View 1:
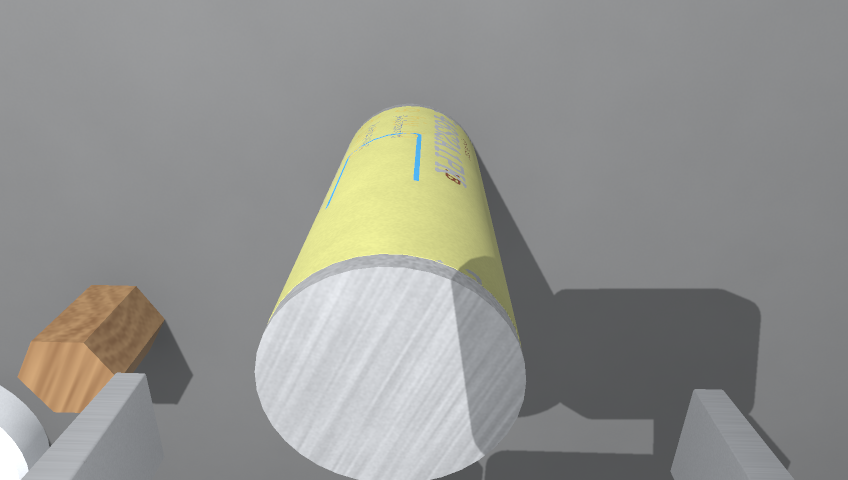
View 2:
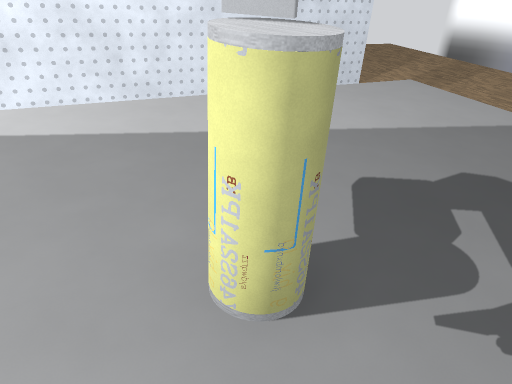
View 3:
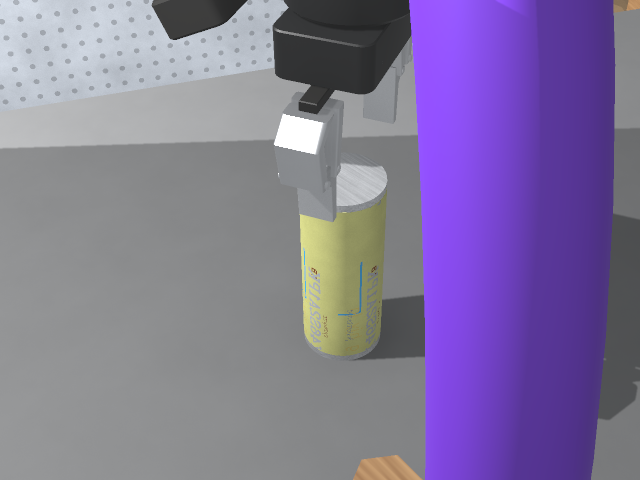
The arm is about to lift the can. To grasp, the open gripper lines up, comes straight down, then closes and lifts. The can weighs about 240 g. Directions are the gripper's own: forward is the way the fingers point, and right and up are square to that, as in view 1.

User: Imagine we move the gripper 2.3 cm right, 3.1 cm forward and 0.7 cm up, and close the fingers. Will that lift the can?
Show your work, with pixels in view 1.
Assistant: Open fingertips: (308, 302) and (735, 314)
Their height above the table: 11.1 cm
Way in: a finger hits the can at (281, 320).
Answer: No
